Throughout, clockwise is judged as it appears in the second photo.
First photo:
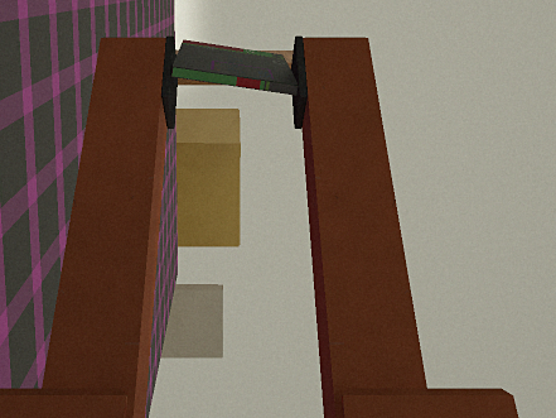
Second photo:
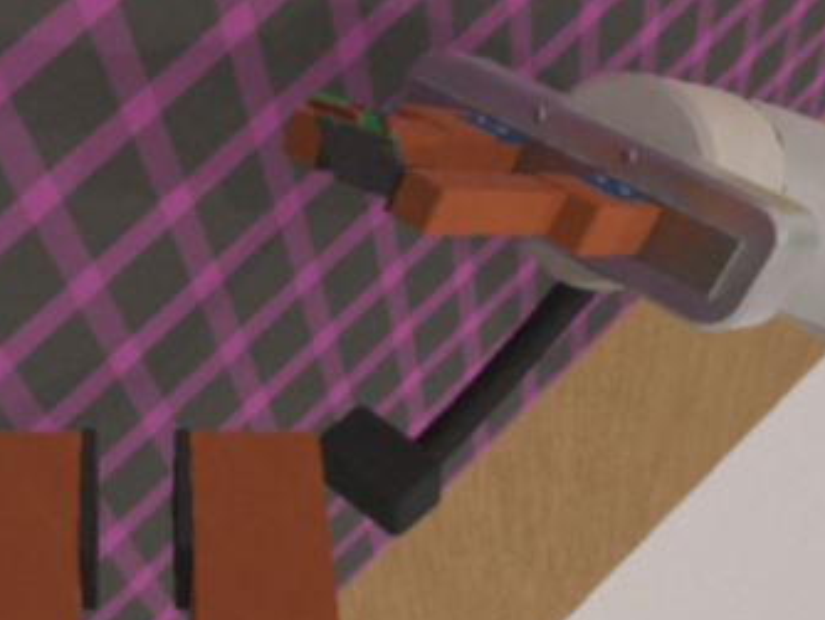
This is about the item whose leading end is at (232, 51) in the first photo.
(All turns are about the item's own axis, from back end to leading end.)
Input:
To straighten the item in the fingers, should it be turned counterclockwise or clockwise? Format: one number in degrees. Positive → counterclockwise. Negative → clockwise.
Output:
-9.0
